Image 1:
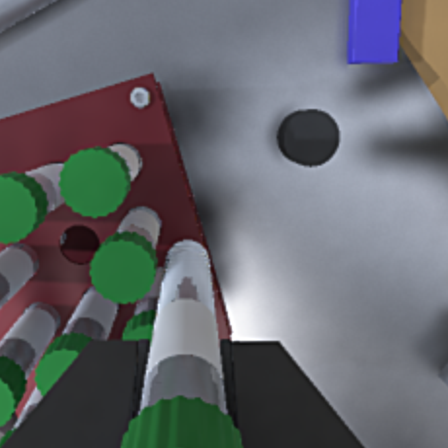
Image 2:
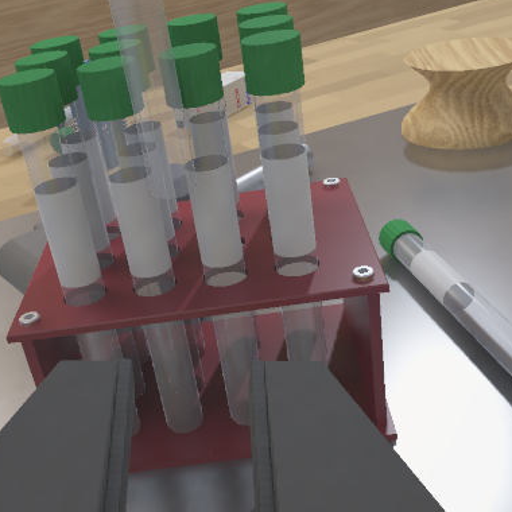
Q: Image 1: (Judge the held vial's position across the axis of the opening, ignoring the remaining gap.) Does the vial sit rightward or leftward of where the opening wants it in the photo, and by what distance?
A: Rightward, 32 mm
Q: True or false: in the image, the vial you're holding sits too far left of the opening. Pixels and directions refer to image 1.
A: False
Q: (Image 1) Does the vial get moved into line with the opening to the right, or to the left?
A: left
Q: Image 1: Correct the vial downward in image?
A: Yes
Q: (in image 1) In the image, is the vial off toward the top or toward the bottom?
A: Top
